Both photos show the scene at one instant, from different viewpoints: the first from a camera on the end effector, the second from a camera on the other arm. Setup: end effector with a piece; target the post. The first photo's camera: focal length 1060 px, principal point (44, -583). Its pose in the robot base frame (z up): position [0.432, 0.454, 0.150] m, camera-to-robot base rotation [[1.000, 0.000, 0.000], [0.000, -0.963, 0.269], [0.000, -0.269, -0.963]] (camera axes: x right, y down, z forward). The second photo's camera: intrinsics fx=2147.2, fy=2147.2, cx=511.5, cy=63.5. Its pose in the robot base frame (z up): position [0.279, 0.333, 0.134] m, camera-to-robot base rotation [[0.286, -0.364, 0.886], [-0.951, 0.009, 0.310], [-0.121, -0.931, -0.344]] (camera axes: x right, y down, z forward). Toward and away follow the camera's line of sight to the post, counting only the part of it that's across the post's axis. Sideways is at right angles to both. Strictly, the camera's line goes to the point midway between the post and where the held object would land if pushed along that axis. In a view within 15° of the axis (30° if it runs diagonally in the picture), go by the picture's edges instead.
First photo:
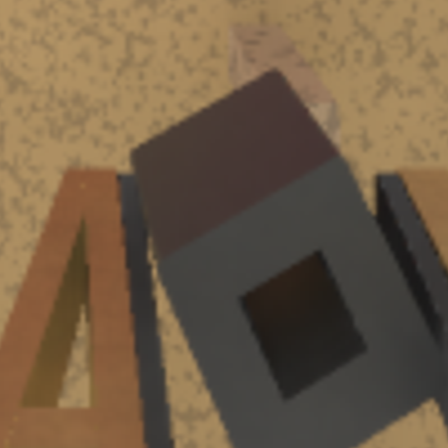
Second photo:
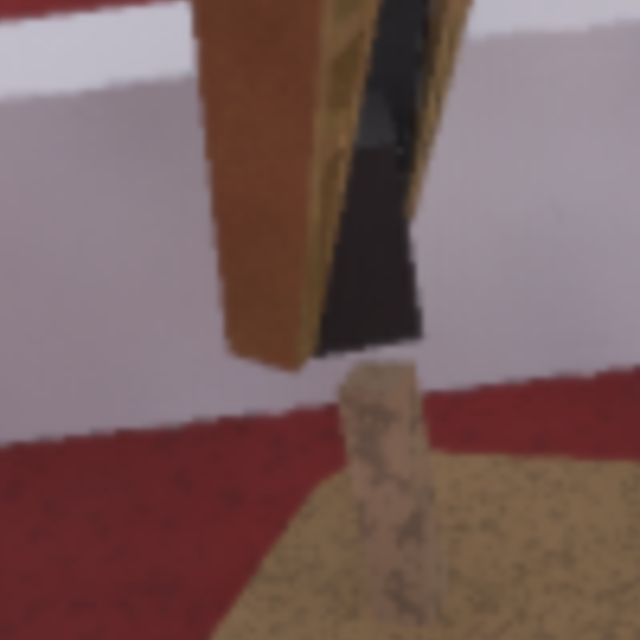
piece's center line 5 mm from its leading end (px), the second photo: (329, 273)
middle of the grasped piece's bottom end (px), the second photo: (337, 320)

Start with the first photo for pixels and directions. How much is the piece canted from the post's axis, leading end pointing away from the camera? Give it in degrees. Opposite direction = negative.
-0.7
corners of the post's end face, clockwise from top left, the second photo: (358, 360), (415, 362), (394, 392), (336, 390)

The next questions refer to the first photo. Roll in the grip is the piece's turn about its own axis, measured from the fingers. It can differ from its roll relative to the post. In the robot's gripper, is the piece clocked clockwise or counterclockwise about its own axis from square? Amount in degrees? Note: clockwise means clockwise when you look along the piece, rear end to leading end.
counterclockwise, 25.9°
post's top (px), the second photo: (376, 376)
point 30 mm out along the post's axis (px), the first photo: (409, 305)
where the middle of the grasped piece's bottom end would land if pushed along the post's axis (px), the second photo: (353, 418)

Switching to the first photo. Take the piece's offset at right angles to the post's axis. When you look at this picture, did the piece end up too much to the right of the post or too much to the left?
left

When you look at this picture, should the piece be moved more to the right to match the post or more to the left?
right
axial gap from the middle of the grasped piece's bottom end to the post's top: 10.8 mm
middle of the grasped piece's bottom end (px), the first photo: (244, 196)
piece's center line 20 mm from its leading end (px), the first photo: (302, 322)
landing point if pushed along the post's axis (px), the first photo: (224, 148)
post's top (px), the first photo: (308, 140)

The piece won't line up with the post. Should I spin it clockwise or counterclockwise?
Spin it 25.9° clockwise.

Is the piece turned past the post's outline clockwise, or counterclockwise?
counterclockwise
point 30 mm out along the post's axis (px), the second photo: (332, 104)

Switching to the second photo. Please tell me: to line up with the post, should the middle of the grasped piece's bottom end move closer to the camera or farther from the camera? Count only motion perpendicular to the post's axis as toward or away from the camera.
farther

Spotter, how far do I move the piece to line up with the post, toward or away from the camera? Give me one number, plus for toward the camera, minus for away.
-7.8 mm

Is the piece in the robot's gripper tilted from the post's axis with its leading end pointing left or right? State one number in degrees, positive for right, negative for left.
-0.6
